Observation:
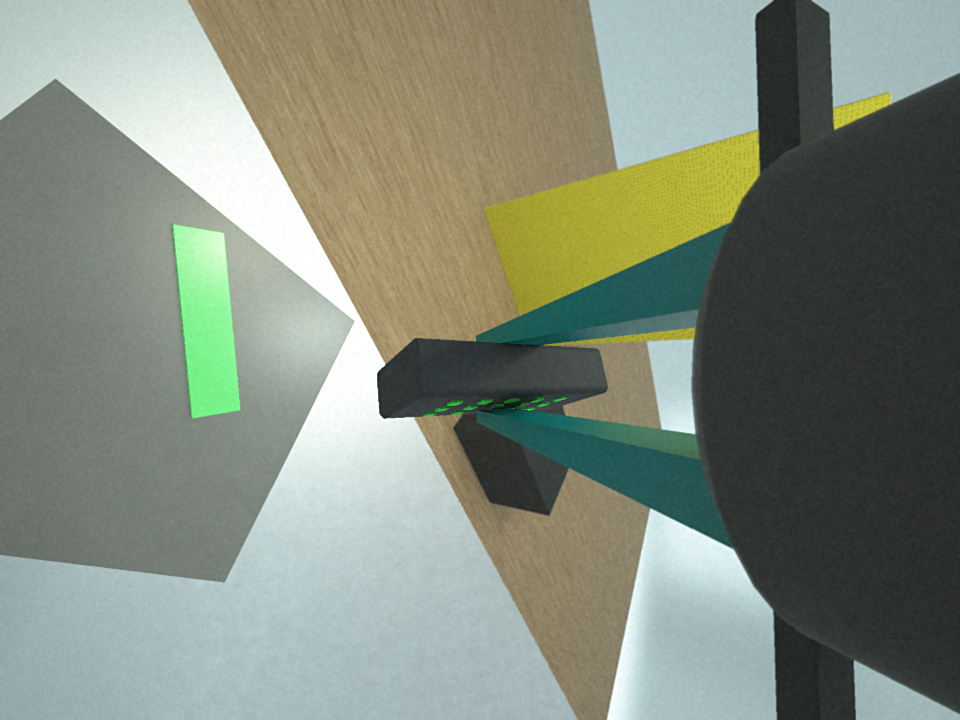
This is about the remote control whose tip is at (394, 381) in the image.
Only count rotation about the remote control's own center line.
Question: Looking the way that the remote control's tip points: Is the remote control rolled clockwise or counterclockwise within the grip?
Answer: clockwise
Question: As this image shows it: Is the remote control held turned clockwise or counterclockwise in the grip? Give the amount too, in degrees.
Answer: counterclockwise, 16 deg
